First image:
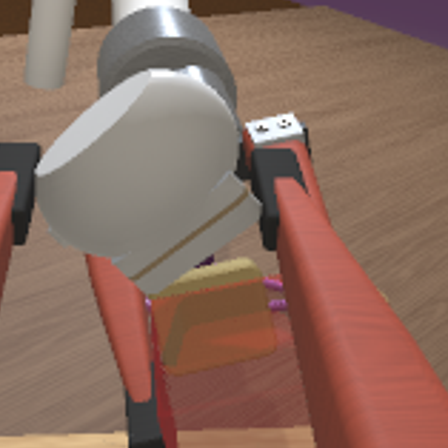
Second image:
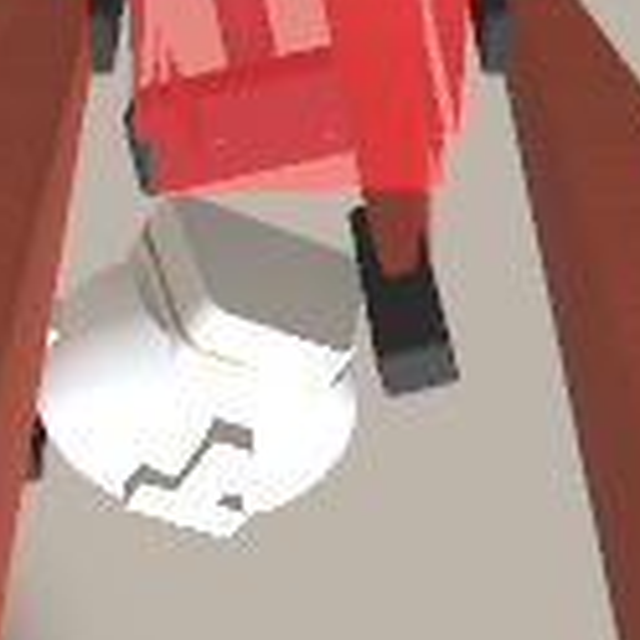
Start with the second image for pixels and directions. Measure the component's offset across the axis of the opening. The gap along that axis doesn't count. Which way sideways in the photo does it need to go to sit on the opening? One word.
right
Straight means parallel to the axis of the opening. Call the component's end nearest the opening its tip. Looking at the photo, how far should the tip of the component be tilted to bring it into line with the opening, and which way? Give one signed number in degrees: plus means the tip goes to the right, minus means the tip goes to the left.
-30°
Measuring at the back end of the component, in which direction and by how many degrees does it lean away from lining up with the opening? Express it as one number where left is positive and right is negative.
+30°
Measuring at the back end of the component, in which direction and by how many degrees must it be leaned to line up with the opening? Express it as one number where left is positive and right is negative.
-30°
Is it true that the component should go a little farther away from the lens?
Yes
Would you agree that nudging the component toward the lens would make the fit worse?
Yes
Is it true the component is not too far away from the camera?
Yes
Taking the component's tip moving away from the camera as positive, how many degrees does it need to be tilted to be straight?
-4°
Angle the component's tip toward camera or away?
toward
